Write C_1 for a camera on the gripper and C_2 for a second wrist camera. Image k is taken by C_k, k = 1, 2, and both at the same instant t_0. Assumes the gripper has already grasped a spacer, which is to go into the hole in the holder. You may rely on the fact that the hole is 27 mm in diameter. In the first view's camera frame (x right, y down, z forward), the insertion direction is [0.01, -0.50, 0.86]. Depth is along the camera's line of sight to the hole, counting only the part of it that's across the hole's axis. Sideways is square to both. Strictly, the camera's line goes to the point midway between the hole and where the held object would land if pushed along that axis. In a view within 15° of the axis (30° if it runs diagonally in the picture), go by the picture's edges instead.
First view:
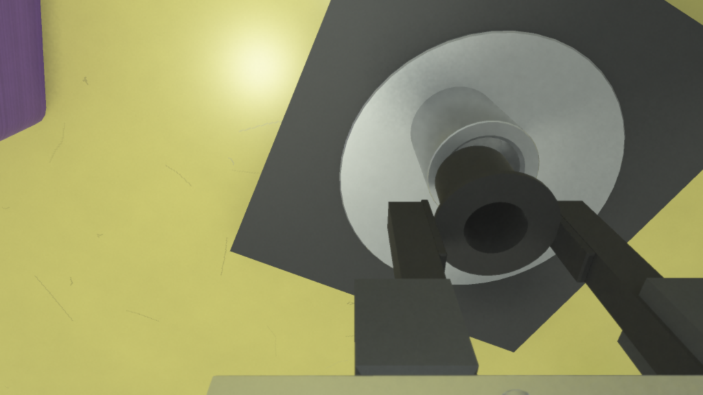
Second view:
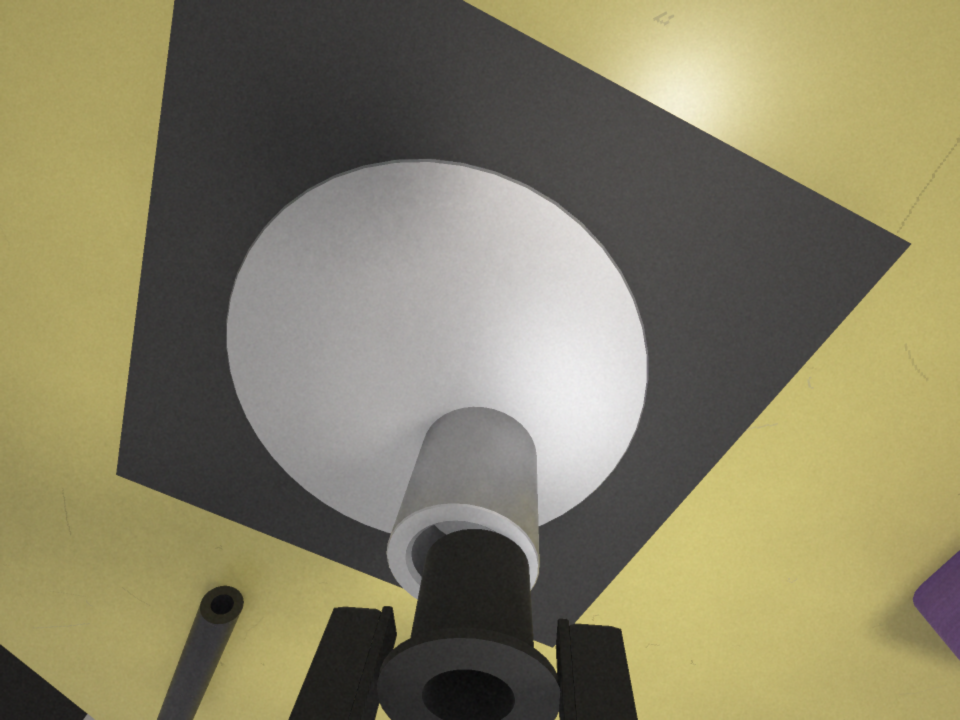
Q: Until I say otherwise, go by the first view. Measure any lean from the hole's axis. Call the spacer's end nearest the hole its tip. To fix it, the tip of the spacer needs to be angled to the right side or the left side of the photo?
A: It needs to be angled to the left side.
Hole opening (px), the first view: (482, 174)
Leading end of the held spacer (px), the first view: (472, 180)
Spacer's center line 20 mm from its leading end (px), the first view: (486, 209)
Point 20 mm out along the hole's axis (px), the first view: (501, 202)
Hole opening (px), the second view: (461, 564)
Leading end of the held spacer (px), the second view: (476, 568)
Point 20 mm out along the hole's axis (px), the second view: (450, 638)
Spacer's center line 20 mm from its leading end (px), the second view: (471, 645)
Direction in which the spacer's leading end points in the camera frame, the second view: [0.05, -0.42, 0.91]
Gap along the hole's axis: 2.1 mm
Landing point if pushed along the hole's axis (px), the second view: (477, 561)
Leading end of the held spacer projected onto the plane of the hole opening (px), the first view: (470, 177)
